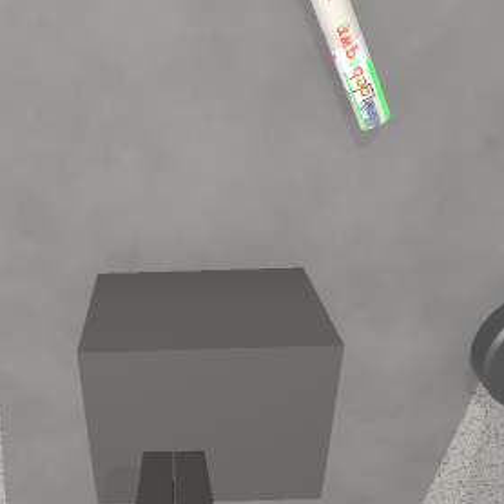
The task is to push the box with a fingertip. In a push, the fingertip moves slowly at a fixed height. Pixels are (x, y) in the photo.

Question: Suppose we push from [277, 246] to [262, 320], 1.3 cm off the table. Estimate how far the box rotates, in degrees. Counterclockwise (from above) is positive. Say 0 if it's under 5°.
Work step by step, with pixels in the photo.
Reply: In the photo, it goes mostly down.
The center of mass is at [204, 381]. Projected to the push's height, it's at [201, 352].
The push's line passes right of the center of mass.
Pushing down, right of the center of mass, turns it clockwise.
Answer: -12
